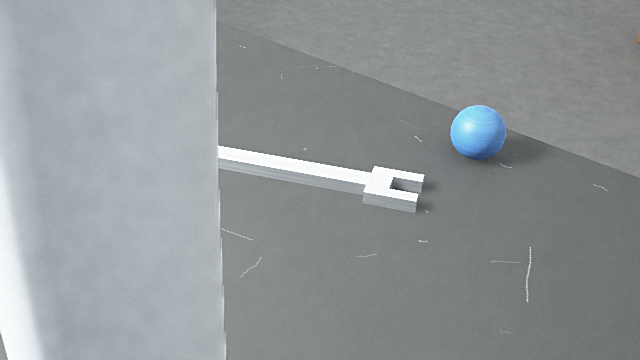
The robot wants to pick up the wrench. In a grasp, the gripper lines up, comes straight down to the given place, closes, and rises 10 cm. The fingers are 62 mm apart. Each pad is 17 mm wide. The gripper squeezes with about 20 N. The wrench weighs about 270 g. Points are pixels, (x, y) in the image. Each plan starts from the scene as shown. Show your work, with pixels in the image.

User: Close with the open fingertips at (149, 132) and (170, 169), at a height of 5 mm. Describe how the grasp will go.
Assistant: Way in: clear.
The fingers overlap it by 5 mm from their tips.
They only catch its edge, so the first finger pushes it aside.
Answer: A finger catches its edge, and pushes it aside.

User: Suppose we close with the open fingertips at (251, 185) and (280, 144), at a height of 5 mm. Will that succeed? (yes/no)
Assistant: Way in: clear.
The fingers overlap it by 4 mm from their tips.
Width at the pads: 15 mm
Once gripped, the pads press on it head-on.
Weight: about 270 g
Center of mass: (301, 172), 28 mm horizontally from the middle of where it's gripped
The pads can hold that.
Answer: yes
